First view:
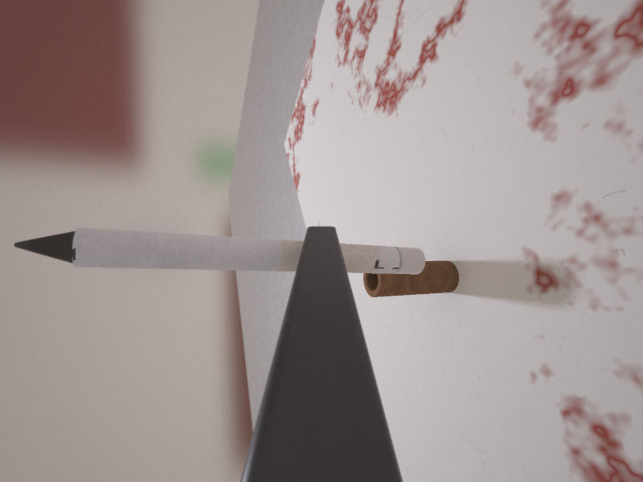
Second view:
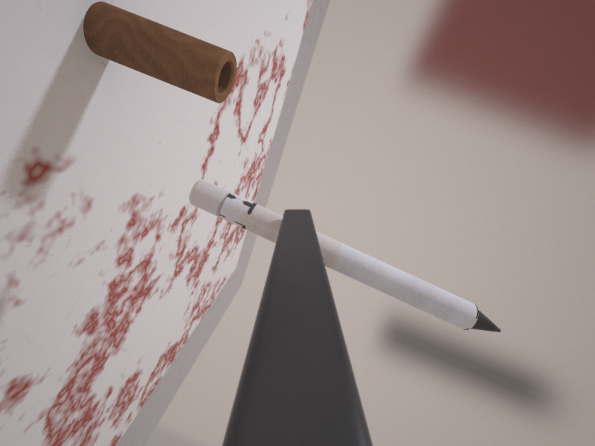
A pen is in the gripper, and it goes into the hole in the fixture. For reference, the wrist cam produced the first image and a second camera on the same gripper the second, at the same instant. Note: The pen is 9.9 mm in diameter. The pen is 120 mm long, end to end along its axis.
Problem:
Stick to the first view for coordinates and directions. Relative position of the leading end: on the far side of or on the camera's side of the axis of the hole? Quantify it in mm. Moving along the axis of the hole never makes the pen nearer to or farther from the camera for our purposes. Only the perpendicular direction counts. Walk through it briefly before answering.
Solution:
The first view: leading end at (418, 261), hole at (371, 279)
The second view: leading end at (194, 190), hole at (226, 78)
Let g be the gap along the axis, d the offset away from the first view's camera, and s the offset downward in the first view
s ≈ -7.2 mm
In the first view it looks -17.9 mm out along the axis: 0.86 g + 0.51 d + 0.01 s = -17.9
In the second view it looks 39.3 mm across the axis (down is positive): -0.94 d - 0.34 s = 39.3
Solving: g = 2.5 mm, d = -39.2 mm
=> camera's side, 39.2 mm

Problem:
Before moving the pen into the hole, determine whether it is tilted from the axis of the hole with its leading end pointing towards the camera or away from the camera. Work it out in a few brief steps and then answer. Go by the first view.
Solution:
If it were straight, the pen would be seen about 52° from end-on
It's seen about 50° from end-on
Its tail end leans 52 - 50 = 2° towards the camera, so its leading end points away from the camera
=> away

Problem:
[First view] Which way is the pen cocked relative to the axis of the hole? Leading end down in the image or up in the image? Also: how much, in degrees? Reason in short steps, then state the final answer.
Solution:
Leading end at (418, 261)
50 mm back along its center line: (293, 256)
If it were straight, that would be at (291, 263)
The difference has a component of 7.0 px up in the image
At about 3.11 px/mm, that's 7.0 / 3.11 = 2.3 mm
Its tail end leans asin(2.3 / 50) = 3° that way, so its leading end points down in the image
=> down, 3 degrees

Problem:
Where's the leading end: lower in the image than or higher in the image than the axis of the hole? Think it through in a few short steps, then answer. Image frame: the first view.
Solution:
Leading end at (418, 261), hole at (371, 279)
Gap along the axis ≈ 2.4 mm
Pushed straight in, it lands at (423, 261)
Its miss has a component of 16.7 px up in the image
Scale that way ≈ 2.33 px/mm
Offset = 16.7 / 2.33 = 7.2 mm
=> higher
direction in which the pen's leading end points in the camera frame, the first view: [0.91, 0.06, 0.41]
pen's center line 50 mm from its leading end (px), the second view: (322, 249)
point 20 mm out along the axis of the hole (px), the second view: (280, 100)
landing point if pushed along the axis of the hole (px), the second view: (188, 188)

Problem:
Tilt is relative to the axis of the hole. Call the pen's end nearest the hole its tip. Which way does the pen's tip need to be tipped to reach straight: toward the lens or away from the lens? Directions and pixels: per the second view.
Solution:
Away from the lens, by 2°.

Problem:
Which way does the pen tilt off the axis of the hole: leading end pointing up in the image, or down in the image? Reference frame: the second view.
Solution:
up

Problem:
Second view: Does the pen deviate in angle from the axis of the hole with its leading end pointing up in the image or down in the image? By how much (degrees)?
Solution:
up, 3 degrees
